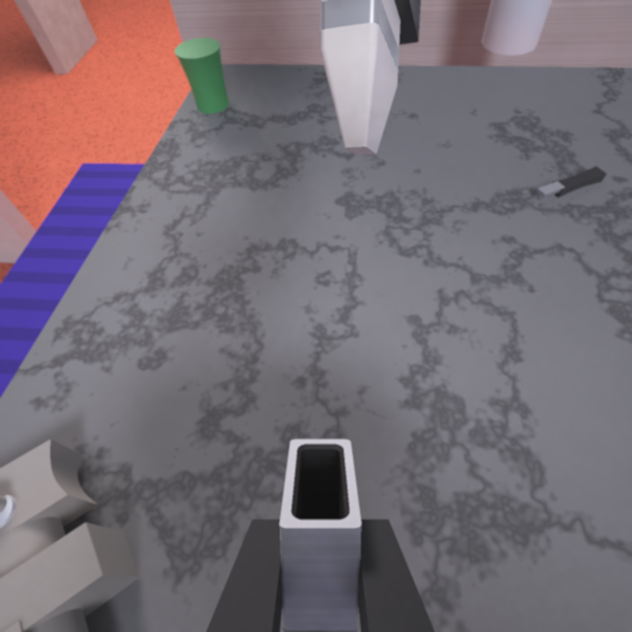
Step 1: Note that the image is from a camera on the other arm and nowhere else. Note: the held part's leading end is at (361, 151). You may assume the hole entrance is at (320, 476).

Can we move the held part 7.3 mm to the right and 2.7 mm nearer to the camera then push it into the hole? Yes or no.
No. That move goes the wrong way. Turn the held part 18 degrees anticlockwise, as seen from its tail end. Move the held part 7.3 mm to the left and 2.7 mm nearer to the camera. Then push it straight in.
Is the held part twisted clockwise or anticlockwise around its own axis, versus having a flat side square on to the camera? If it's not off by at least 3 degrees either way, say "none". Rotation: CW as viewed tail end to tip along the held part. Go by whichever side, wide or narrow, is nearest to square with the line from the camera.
Clockwise
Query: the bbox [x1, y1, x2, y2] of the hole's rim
[295, 445, 345, 516]
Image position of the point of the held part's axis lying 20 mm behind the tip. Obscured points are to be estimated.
(364, 23)
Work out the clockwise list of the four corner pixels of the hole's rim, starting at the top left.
(301, 445), (339, 445), (345, 516), (295, 516)
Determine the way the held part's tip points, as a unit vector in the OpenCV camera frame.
[0.00, 0.97, 0.26]
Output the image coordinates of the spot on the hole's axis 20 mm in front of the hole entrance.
(320, 393)
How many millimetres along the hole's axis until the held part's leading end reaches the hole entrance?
67.0 mm
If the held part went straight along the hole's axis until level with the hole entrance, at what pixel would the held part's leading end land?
(353, 470)
